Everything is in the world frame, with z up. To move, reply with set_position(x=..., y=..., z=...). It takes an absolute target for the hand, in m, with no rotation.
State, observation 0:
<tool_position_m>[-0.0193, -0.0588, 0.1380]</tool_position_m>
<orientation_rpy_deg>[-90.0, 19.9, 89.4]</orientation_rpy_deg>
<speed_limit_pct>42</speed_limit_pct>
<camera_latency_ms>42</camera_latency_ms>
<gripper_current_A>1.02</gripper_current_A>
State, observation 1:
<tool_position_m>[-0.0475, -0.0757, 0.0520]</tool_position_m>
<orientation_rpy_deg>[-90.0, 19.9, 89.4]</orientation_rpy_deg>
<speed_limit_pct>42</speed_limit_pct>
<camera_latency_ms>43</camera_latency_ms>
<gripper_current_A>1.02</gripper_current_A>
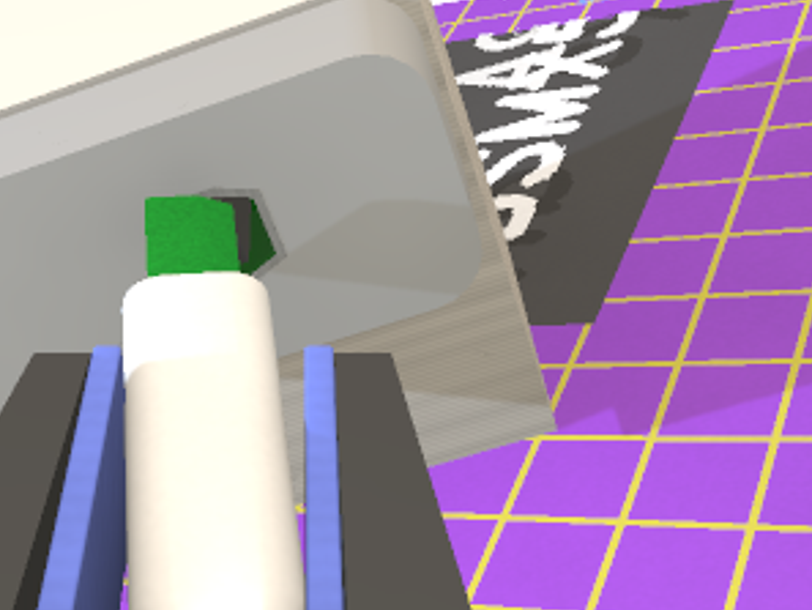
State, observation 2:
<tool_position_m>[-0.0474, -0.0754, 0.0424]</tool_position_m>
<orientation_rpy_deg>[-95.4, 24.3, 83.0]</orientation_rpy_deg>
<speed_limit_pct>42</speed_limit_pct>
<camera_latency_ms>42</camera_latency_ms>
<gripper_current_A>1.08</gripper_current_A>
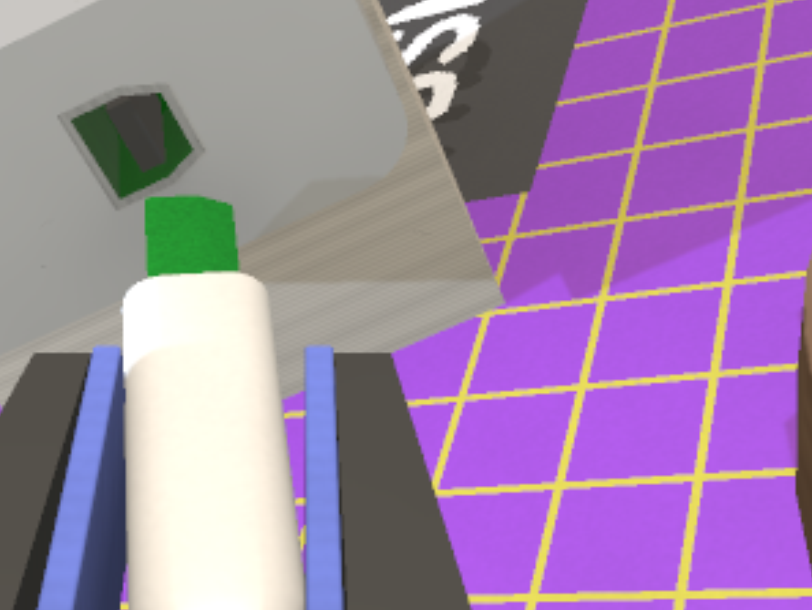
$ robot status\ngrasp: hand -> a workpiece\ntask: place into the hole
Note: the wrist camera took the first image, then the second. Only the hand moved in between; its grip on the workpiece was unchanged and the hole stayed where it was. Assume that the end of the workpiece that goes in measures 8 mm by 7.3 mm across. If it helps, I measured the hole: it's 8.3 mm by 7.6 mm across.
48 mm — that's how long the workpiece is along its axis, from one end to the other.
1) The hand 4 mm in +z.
set_position(x=-0.0474, y=-0.0754, z=0.0464)
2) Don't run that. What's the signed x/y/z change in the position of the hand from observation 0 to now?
[-0.0281, -0.0166, -0.0956]
